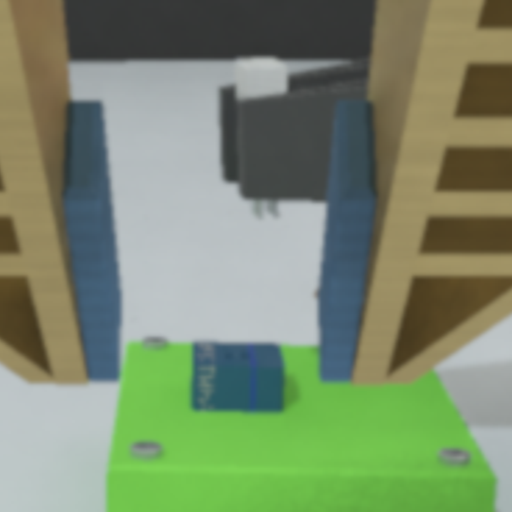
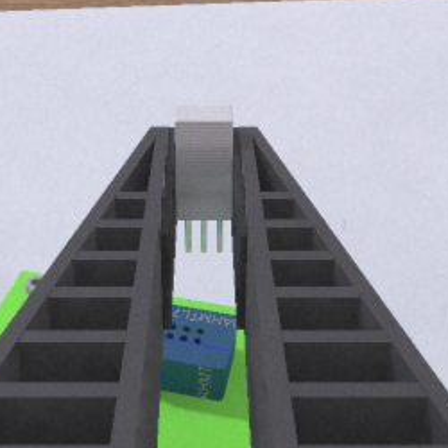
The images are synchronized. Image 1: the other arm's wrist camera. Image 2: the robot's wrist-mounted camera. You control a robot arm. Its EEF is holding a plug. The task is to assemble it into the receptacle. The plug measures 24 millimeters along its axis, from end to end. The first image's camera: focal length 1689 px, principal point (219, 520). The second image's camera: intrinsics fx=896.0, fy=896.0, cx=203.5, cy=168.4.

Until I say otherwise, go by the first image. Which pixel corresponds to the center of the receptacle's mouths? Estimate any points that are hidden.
(237, 353)

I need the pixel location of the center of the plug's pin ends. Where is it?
(264, 214)

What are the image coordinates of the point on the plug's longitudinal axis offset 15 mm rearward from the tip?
(261, 119)

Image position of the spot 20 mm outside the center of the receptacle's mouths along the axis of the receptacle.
(241, 230)

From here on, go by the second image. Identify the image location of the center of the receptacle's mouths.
(185, 333)

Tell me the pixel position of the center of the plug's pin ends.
(203, 247)

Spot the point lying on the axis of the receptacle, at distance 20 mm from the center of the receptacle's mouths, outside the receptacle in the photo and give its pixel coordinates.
(191, 242)

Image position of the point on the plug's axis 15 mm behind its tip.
(203, 164)

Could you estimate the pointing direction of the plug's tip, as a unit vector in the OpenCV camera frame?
[0.00, 0.90, 0.44]

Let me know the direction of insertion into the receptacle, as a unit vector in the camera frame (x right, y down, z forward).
[-0.06, 0.86, 0.51]

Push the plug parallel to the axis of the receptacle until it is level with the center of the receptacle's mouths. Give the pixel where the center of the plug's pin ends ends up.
(196, 349)

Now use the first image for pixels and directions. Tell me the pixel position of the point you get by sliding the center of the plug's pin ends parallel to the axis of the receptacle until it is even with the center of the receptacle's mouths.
(259, 350)

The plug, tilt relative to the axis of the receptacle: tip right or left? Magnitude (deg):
4° right

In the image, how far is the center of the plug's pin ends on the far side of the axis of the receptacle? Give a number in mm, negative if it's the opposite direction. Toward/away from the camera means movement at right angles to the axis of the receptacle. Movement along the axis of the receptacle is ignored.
2.9

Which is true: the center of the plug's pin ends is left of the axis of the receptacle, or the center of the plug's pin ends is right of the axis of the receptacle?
right

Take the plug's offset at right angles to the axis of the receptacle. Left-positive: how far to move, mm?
3.6 mm

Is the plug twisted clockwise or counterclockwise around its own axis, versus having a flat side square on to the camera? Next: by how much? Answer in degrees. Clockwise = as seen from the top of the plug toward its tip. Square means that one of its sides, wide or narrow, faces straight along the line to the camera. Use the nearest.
Can't tell exactly from this view: probably between 15° clockwise and 20° counterclockwise. A closer look or another angle would help.

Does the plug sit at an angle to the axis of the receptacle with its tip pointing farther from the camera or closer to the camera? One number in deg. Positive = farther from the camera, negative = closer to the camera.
4

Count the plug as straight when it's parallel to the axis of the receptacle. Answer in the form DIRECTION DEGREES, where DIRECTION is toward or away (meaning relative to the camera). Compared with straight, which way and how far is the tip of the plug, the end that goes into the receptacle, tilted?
away 4

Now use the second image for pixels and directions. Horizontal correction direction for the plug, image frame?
left

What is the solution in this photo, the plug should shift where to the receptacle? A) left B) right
A
